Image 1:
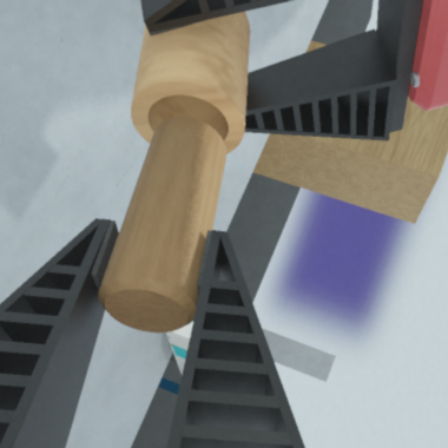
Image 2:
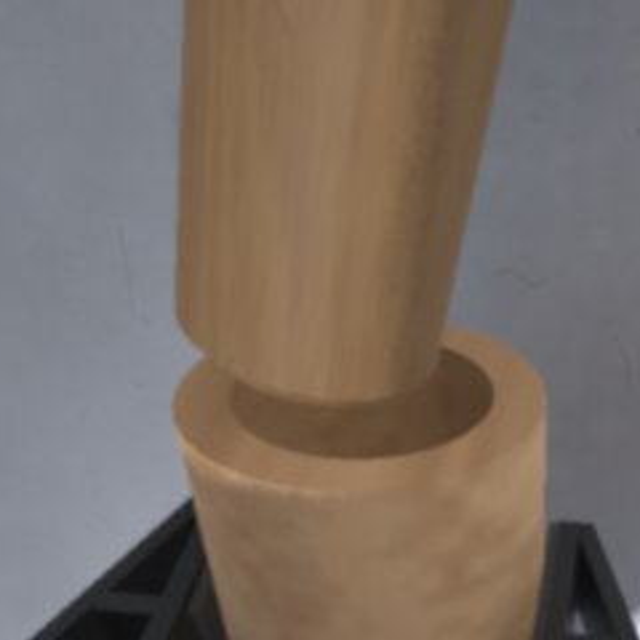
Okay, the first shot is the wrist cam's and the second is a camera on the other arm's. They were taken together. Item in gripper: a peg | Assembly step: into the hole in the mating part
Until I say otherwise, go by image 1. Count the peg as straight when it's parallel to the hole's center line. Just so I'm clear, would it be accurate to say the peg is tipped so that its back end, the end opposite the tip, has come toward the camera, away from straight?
Yes

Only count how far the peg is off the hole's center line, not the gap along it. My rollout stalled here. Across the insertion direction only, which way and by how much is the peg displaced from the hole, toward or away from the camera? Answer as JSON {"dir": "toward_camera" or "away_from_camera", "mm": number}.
{"dir": "away_from_camera", "mm": 5}

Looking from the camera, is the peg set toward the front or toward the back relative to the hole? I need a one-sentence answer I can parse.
It is set toward the back.

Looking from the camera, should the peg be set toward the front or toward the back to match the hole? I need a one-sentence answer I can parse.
It should be set toward the front.

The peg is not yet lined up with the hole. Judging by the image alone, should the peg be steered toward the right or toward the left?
Toward the left

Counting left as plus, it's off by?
-1 mm

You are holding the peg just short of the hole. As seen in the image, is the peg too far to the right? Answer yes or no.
Yes

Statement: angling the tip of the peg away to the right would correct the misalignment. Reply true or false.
false
